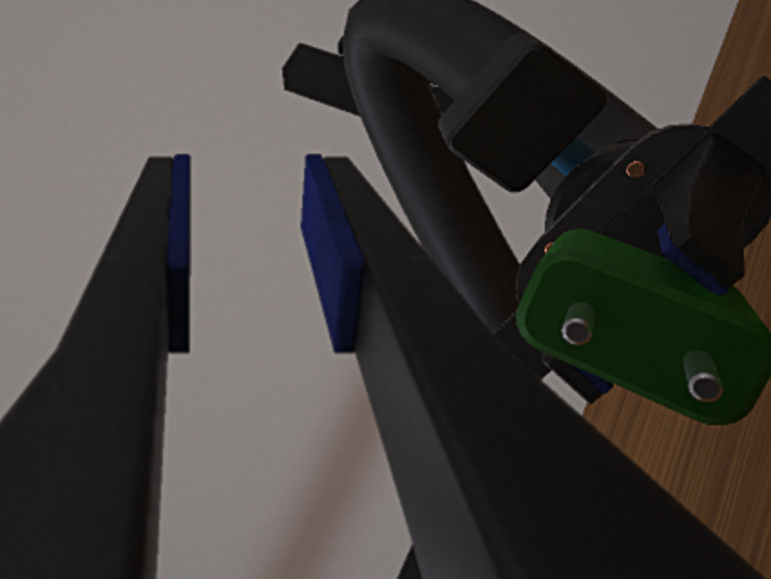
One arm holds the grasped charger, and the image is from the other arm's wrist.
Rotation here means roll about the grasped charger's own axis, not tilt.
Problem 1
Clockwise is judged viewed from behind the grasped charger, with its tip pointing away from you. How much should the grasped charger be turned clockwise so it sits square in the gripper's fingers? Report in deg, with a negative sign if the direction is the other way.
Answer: -20
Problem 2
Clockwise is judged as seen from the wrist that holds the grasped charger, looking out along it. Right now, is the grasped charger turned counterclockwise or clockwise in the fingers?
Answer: Clockwise
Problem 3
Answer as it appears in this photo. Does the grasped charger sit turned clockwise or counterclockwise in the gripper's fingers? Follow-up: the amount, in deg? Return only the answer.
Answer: Counterclockwise, 20°
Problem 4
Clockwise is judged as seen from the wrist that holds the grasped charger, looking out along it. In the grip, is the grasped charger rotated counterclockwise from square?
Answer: No
